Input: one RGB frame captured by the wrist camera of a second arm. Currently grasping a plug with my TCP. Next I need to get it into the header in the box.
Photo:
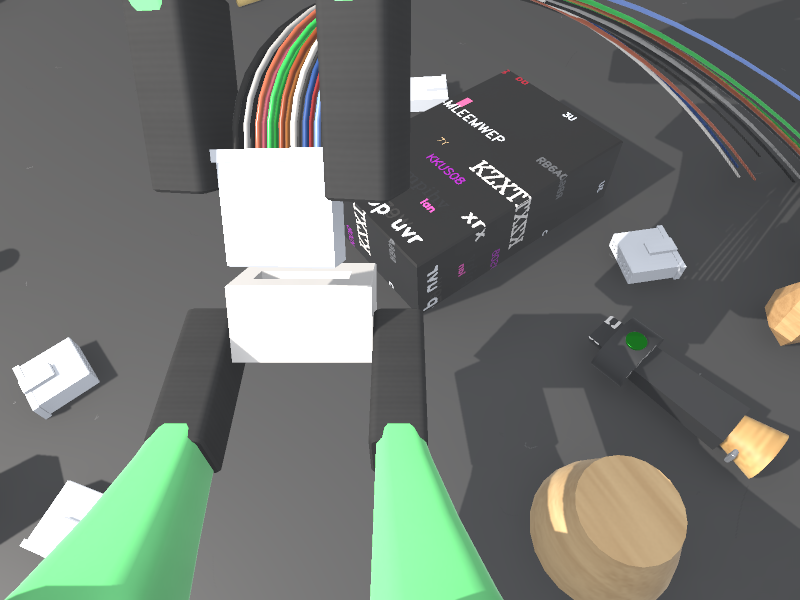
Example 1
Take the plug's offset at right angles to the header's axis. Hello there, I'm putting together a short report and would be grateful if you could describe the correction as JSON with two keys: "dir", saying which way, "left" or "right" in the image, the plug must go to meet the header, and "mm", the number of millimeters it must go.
{"dir": "right", "mm": 2.9}
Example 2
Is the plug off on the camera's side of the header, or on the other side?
the camera's side
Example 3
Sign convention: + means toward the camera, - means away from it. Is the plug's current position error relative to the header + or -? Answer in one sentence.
The error is +.
